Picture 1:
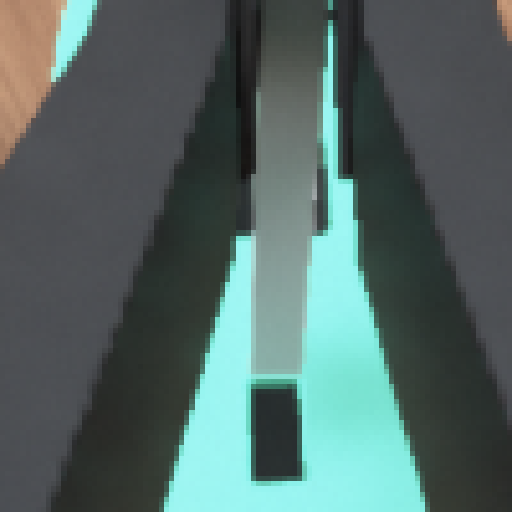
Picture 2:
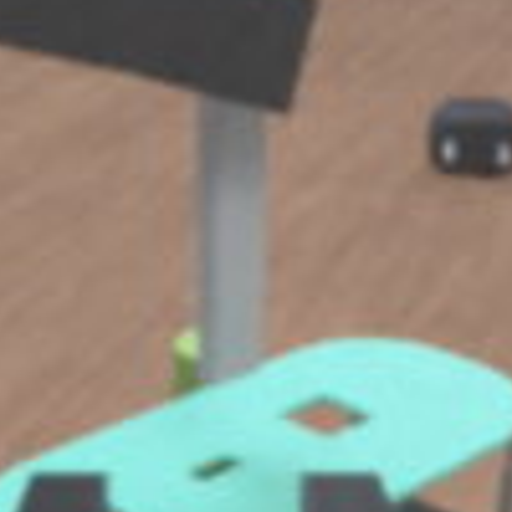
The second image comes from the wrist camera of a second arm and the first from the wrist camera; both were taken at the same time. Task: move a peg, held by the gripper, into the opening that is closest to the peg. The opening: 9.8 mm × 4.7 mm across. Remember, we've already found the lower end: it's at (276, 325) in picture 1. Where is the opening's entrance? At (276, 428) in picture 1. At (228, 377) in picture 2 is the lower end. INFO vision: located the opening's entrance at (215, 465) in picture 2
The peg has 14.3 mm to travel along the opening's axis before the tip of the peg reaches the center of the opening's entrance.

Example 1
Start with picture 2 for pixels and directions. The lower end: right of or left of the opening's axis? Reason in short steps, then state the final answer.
Lower end at (228, 377), opening at (215, 465)
Gap along the axis ≈ 14.3 mm
Pushed straight in, it lands at (226, 459)
Its miss has a component of 11.3 px right
Scale that way ≈ 6.34 px/mm
Offset = 11.3 / 6.34 = 1.8 mm
=> Right

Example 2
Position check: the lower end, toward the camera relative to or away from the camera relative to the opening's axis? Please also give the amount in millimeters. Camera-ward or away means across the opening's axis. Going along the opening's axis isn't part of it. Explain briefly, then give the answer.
Picture 2: lower end at (228, 377), opening at (215, 465)
Picture 1: lower end at (276, 325), opening at (276, 428)
Let g be the gap along the axis, d the offset away from picture 2's camera, and s the offset to the right in picture 2
s ≈ 1.8 mm
In picture 2 it looks 13.5 mm out along the axis: 0.88 g + 0.47 d = 13.5
In picture 1 it looks -0.5 mm across the axis (right is positive): -0.77 d + 0.64 s = -0.5
Solving: g = 14.2 mm, d = 2.1 mm
=> Away, 2.1 mm

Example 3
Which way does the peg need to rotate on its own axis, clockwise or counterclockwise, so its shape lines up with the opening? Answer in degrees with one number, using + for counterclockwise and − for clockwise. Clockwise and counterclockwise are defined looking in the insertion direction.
3

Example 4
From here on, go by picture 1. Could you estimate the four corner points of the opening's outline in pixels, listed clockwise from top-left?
(247, 378), (299, 376), (305, 480), (251, 482)

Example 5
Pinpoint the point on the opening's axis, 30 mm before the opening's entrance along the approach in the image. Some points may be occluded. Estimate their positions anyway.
(285, 261)

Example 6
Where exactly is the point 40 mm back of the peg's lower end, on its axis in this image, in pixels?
(290, 48)

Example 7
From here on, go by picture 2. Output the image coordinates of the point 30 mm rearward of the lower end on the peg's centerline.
(231, 184)

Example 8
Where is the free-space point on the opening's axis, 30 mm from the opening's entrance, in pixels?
(217, 284)

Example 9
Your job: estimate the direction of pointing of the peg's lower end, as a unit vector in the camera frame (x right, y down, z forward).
[-0.01, 0.85, 0.53]

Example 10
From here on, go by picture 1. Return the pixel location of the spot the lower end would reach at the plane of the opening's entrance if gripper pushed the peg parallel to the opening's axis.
(272, 400)

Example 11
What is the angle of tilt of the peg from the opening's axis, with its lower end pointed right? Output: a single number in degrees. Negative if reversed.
0
